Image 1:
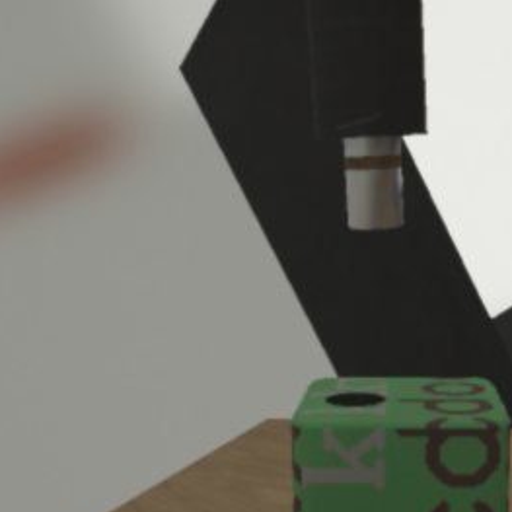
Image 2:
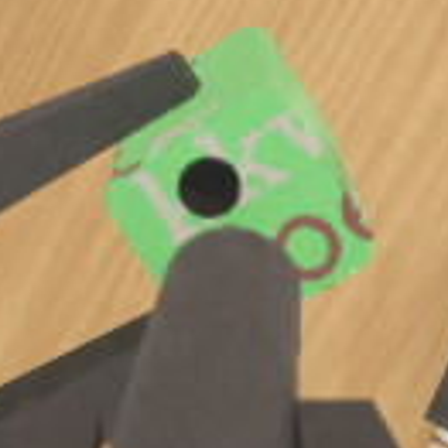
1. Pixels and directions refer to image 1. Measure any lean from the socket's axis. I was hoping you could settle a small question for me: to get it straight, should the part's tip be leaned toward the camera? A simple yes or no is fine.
Yes

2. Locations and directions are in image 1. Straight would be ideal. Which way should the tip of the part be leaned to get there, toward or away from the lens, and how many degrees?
Toward the lens, 4°

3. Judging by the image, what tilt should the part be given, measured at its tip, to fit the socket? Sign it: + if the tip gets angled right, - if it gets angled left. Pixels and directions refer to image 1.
-3°

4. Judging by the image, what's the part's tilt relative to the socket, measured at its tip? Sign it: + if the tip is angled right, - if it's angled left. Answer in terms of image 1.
3°

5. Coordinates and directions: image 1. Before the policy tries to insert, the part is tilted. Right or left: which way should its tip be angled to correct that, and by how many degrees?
Left, 3 degrees

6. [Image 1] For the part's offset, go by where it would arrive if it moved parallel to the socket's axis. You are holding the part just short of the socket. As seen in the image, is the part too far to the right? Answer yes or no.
Yes

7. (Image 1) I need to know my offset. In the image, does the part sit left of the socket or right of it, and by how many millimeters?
Right of it, 3.1 mm

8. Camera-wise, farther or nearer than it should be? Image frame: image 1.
Farther

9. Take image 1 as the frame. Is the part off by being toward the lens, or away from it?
Away from the lens, 1.8 mm.
